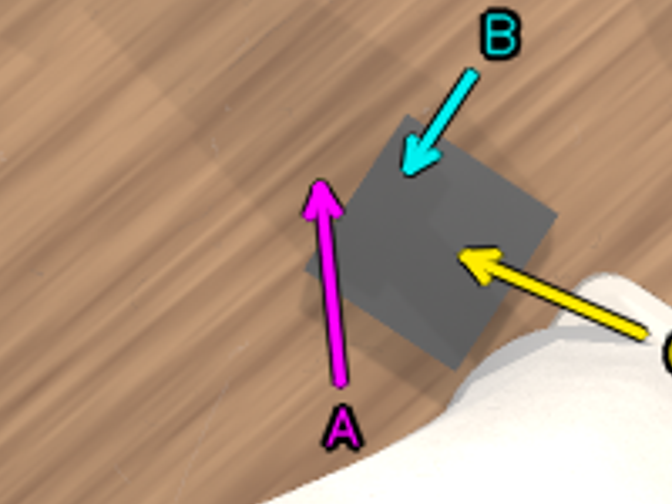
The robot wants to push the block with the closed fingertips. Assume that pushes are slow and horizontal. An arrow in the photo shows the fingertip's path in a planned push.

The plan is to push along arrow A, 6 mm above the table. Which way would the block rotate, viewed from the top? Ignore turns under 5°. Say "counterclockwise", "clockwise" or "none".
clockwise
